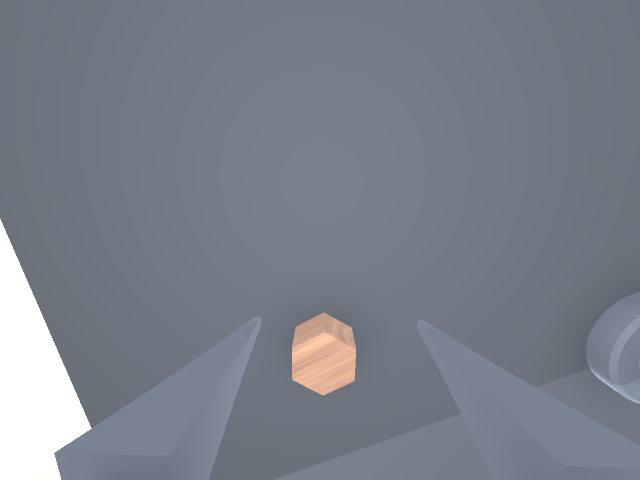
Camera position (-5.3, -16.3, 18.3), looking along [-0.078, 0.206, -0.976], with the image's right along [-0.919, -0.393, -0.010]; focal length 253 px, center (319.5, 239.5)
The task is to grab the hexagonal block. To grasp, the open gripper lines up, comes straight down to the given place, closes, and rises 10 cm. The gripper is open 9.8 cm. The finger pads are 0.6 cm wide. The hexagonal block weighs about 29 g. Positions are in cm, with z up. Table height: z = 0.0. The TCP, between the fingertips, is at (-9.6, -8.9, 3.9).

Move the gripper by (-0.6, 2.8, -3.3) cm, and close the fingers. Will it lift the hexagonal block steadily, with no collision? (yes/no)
yes

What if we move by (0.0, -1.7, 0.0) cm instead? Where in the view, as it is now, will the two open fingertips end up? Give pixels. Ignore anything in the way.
(270, 297) and (430, 300)

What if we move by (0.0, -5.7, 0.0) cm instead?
(295, 238) and (463, 242)

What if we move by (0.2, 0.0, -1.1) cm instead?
(262, 311) and (409, 314)

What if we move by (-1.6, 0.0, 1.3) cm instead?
(281, 341) and (449, 345)

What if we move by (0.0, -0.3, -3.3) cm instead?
(273, 293) and (402, 296)

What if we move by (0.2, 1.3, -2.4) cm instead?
(260, 316) and (394, 319)

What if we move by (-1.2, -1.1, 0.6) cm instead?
(283, 317) and (446, 321)

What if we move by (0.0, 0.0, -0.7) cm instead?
(263, 314) and (413, 318)
